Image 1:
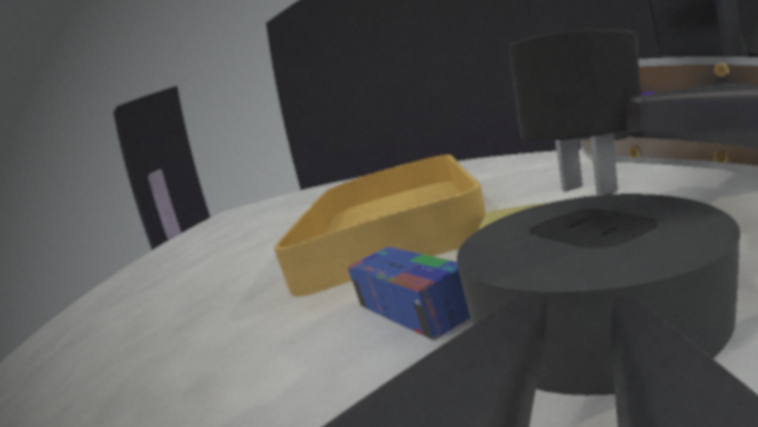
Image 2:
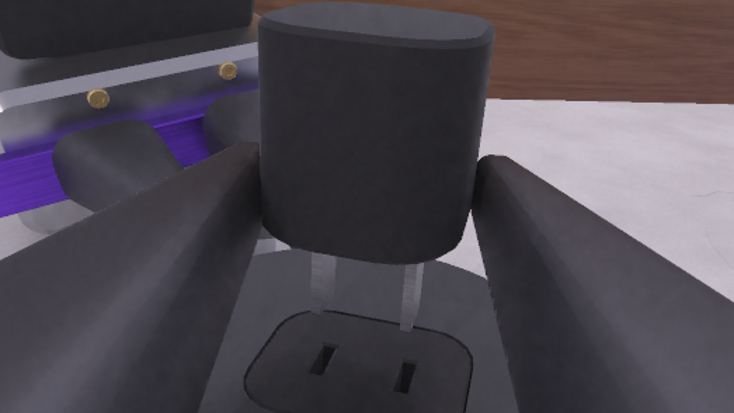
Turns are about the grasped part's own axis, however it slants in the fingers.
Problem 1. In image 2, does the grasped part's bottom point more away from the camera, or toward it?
away
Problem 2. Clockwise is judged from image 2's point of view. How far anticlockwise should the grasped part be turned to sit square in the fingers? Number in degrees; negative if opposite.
14
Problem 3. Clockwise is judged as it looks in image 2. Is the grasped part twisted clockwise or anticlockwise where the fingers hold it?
clockwise
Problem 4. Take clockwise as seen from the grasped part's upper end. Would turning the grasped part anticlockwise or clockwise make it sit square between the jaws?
anticlockwise
